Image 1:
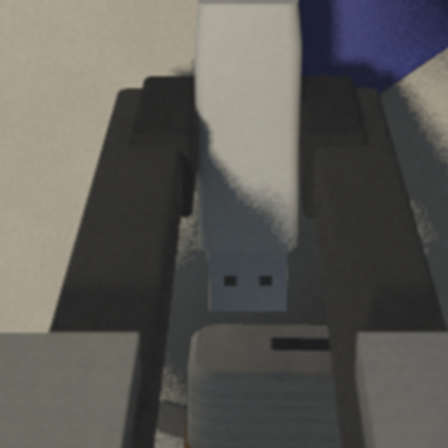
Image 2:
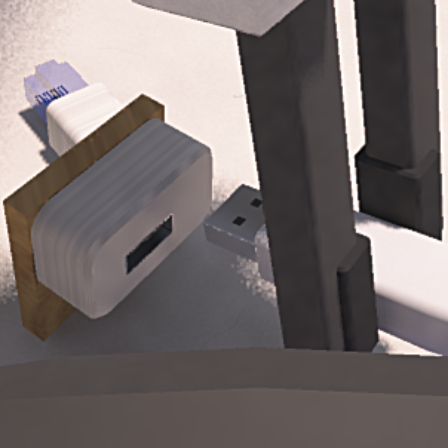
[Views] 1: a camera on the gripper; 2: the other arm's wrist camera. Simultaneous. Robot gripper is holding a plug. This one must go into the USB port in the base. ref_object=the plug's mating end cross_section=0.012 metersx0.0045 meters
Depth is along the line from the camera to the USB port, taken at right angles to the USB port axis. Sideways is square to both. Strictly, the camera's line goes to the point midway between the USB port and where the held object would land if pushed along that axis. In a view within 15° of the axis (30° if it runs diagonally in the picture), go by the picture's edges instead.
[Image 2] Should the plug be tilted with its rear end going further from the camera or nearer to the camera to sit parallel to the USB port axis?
further

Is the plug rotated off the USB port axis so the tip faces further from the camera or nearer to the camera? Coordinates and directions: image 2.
further

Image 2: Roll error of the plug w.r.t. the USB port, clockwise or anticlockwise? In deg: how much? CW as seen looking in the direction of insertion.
0.2 degrees anticlockwise

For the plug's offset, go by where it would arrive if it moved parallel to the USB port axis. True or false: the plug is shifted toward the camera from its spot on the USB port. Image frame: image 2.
False

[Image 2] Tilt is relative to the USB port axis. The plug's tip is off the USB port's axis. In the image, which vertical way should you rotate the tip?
Up

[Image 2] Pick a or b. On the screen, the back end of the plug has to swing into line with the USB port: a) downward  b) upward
a

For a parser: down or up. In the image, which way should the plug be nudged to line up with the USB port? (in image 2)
down

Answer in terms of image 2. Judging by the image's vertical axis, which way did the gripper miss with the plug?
Up

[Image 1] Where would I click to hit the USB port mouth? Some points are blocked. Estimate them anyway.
(310, 344)

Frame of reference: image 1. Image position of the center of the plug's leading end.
(248, 304)

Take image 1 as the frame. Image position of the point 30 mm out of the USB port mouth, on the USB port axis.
(315, 164)

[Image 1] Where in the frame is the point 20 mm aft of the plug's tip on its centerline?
(248, 189)

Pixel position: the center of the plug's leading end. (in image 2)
(224, 211)

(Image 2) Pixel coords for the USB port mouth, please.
(150, 243)

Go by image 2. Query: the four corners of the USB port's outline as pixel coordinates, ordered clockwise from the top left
(126, 256), (171, 214), (171, 231), (127, 273)

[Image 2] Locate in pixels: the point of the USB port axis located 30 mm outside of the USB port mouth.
(286, 330)

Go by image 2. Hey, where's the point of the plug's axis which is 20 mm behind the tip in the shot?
(317, 248)

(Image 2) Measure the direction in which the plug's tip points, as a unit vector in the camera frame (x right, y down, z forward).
[-0.81, -0.19, 0.55]

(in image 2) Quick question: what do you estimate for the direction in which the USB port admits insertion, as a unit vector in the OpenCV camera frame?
[-0.81, -0.37, 0.45]

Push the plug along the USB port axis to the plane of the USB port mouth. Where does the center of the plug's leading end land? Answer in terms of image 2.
(185, 188)

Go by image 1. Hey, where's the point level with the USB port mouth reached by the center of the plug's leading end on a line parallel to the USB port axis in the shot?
(247, 358)

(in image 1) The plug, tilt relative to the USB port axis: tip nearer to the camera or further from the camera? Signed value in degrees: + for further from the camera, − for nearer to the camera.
+11.7

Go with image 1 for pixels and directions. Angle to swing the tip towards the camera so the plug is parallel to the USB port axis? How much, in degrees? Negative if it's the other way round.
+11.7

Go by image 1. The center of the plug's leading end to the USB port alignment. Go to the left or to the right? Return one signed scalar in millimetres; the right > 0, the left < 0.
+9.9

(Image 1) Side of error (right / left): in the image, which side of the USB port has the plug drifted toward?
Left
